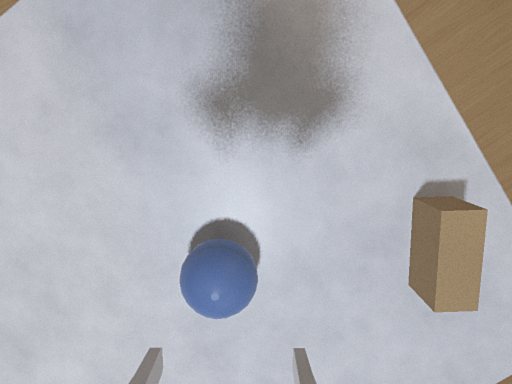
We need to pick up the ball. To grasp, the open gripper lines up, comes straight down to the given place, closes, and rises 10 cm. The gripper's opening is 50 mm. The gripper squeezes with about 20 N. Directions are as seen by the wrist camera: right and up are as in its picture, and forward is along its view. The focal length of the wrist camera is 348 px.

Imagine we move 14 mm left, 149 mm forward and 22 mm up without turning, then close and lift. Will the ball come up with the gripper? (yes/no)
no

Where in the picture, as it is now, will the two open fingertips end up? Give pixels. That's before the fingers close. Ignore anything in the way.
(194, 243) and (256, 243)

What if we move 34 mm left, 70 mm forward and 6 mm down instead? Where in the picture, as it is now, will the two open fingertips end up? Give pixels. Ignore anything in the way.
(136, 310) and (221, 310)

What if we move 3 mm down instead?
(162, 366) and (292, 366)

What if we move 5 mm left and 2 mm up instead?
(148, 352) and (278, 352)
